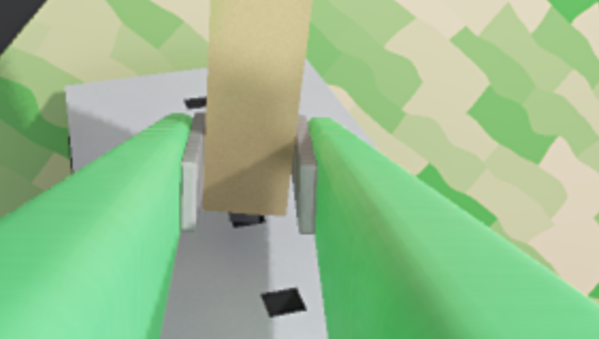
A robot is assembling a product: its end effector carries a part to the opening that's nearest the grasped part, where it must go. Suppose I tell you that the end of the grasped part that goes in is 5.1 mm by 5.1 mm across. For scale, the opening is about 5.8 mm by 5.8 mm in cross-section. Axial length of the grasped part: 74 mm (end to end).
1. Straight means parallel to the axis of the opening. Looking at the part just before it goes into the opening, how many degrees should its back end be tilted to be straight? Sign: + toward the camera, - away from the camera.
-18°
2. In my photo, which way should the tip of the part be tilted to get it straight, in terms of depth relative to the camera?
Toward the camera
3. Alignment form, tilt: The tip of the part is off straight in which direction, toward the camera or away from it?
The tip is off straight by 18° away from the camera.
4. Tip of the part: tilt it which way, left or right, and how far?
5° to the right
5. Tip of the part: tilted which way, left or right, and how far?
5° to the left
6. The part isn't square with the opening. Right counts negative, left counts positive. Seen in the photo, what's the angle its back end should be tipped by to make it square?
5°
